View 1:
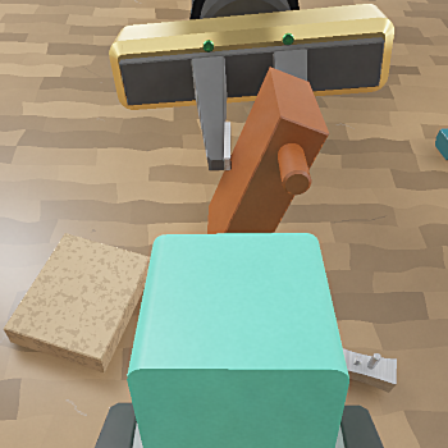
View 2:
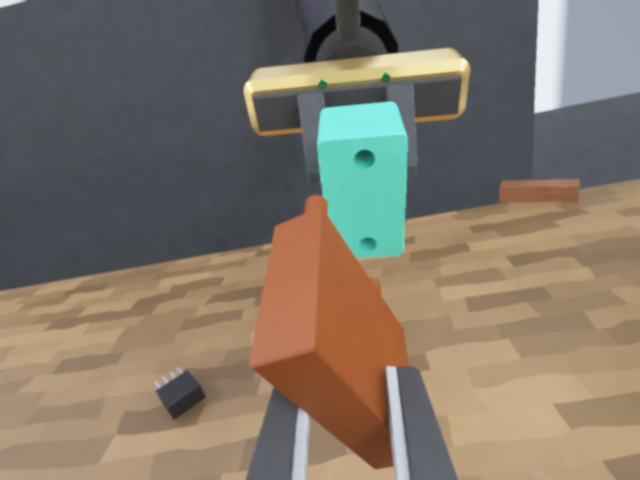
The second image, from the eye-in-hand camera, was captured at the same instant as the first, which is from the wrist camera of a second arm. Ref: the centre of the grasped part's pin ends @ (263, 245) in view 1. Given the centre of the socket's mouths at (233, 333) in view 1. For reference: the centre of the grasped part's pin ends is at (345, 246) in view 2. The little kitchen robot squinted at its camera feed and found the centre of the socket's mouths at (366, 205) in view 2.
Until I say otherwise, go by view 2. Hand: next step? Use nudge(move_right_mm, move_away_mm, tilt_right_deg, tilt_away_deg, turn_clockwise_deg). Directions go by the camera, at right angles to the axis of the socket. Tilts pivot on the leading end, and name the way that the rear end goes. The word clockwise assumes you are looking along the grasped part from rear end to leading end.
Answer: nudge(7.5, 2.5, 0, -2, 23)

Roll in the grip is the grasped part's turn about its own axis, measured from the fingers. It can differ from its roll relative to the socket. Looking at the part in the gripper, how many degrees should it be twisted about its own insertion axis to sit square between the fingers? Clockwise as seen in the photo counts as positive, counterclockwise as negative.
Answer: 25°

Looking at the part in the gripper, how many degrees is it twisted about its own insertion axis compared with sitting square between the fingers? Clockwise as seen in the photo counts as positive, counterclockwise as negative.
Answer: -25°
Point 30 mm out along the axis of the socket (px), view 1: (232, 241)
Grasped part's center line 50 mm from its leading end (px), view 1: (255, 152)
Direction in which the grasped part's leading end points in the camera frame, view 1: [-0.04, 0.58, -0.81]
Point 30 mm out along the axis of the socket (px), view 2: (371, 261)
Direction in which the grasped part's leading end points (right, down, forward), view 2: [0.03, -0.66, 0.75]
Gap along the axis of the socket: 25 mm
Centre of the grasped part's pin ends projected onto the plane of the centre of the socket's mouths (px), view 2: (344, 201)
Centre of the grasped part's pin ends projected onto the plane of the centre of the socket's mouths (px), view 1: (270, 324)

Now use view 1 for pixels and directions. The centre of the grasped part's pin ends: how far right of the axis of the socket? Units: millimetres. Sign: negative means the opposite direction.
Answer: +8

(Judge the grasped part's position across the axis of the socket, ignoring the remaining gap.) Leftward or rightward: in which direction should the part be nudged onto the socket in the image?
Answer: Leftward
